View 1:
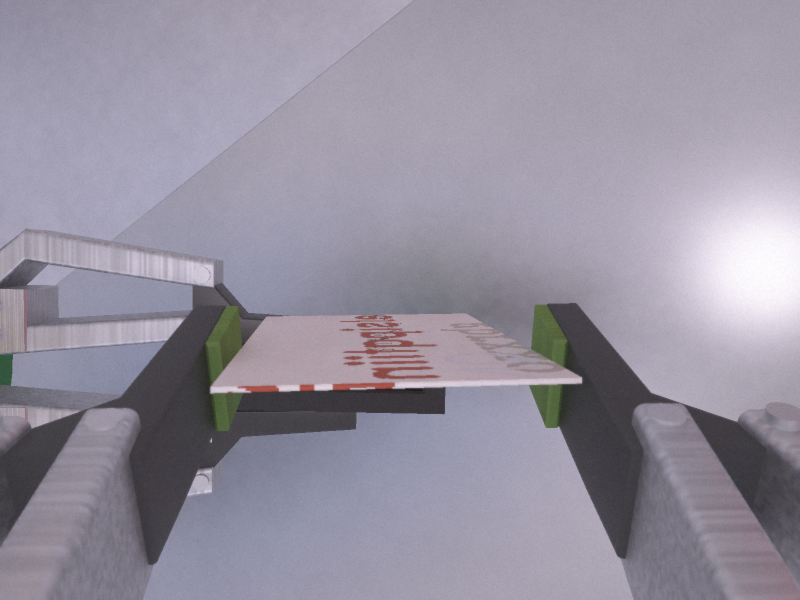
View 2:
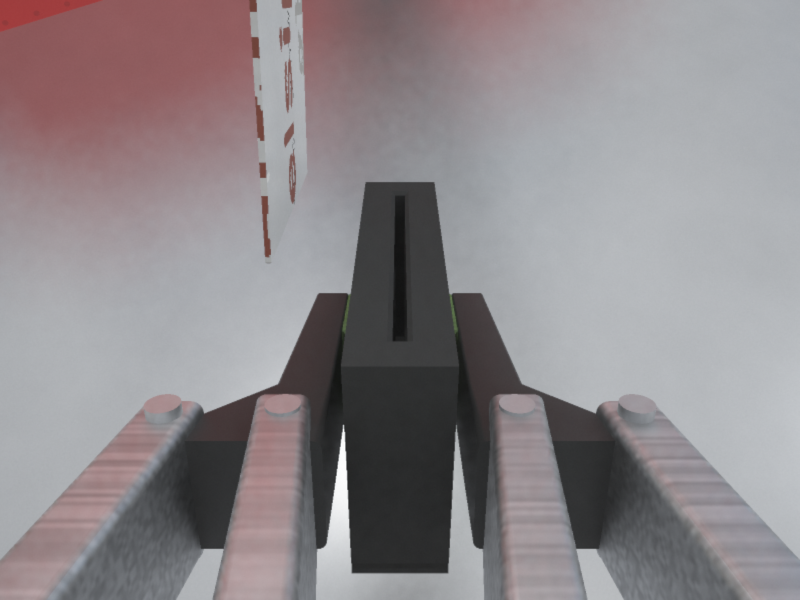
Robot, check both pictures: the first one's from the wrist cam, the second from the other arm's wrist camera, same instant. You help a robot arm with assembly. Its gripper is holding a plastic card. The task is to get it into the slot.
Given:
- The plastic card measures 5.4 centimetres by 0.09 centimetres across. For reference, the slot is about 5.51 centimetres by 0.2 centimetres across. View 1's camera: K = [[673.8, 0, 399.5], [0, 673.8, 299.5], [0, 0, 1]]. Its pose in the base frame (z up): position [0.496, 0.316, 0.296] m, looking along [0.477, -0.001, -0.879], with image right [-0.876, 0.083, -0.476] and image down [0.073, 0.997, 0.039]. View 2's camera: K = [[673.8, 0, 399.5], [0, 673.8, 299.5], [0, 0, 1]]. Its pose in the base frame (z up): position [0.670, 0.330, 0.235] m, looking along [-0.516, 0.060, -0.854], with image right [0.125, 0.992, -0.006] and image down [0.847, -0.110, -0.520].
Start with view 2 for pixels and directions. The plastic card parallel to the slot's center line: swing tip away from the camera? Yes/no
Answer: yes
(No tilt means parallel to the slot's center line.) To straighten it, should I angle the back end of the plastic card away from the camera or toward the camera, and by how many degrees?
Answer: Toward the camera, 5 degrees
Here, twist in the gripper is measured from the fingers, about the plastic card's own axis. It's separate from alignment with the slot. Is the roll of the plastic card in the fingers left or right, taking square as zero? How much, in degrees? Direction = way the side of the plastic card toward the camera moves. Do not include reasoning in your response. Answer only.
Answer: 0 degrees
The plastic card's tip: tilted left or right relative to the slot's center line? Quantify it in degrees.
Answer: left, 2 degrees
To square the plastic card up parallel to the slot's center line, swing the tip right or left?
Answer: right
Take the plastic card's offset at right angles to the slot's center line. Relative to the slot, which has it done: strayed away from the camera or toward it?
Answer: away
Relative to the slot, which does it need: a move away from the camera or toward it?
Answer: toward
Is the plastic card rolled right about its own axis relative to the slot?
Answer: yes
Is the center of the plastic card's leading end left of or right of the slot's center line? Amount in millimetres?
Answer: left, 18.5 mm
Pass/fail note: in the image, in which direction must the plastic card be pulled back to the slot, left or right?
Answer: Right
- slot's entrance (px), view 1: [323, 385]
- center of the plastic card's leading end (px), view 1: [367, 316]
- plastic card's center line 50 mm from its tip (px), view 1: [382, 345]
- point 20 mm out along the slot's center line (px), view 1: [315, 401]
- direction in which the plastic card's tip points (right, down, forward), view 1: [-0.10, -0.09, 0.99]
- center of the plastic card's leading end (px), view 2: [290, 209]
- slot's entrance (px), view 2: [400, 249]
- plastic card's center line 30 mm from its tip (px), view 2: [282, 30]
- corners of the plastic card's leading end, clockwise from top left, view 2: [302, 175], [306, 175], [272, 260], [266, 260]
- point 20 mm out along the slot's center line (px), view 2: [400, 130]
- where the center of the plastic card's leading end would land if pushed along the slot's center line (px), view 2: [291, 222]
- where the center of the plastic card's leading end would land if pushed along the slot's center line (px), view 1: [368, 315]
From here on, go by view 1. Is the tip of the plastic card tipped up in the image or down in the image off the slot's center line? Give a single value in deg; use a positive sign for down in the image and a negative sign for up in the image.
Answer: -2
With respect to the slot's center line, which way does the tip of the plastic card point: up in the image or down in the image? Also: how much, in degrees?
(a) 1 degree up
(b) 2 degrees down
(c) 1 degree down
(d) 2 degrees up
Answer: d
